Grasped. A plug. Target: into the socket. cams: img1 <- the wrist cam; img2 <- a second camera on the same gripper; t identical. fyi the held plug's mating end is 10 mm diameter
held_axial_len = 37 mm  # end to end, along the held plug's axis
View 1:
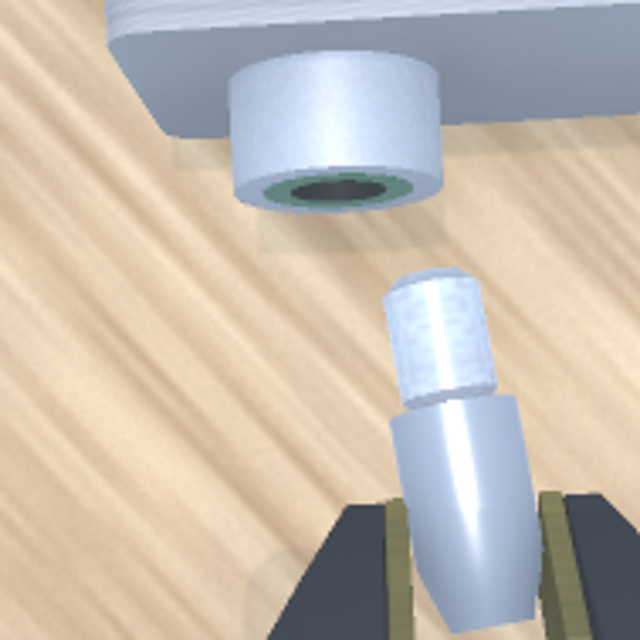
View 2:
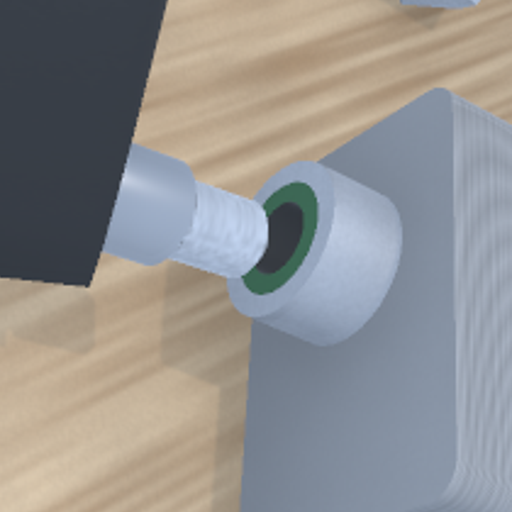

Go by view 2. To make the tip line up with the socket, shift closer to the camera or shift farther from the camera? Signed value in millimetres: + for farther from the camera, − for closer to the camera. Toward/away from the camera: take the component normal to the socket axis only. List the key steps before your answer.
View 2: tip at [249, 242], socket at [278, 238]
View 1: tip at [428, 276], socket at [338, 191]
Let g be the gap along the axis, d the offset away from view 2's camera, and s the offset downward in view 2
s ≈ 2.1 mm
In view 2 it looks 3.0 mm out along the axis: 0.85 g + 0.52 d = 3.0
In view 1 it looks 8.8 mm across the axis (right is positive): -0.57 d + 0.82 s = 8.8
Solving: g = 11.1 mm, d = -12.4 mm
Final answer: 12.4
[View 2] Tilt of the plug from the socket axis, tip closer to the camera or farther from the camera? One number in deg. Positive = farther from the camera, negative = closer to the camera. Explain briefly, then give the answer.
Tip at [249, 242]
10 mm back along its center line: [187, 221]
If it were straight, that would be at [184, 213]
The difference has a component of 4.6 px closer to the camera
At about 3.87 px/mm, that's 4.6 / 3.87 = 1.2 mm
Its back end leans asin(1.2 / 10) = 7° that way, so its tip points farther from the camera
Final answer: 7
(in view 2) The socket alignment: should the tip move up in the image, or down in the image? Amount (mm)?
Up, 2.1 mm
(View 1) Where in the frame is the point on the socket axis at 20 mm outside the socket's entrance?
[347, 375]
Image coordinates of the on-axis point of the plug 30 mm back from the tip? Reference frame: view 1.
[480, 563]
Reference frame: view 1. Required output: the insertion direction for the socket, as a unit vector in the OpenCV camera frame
[-0.05, -1.00, -0.02]
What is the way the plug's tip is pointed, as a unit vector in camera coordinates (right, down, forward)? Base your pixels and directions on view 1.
[-0.18, -0.98, 0.03]
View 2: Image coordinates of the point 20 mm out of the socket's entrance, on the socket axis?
[158, 182]
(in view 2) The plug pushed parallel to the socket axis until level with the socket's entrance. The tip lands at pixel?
[318, 273]
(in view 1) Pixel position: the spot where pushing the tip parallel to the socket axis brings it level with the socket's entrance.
[423, 167]
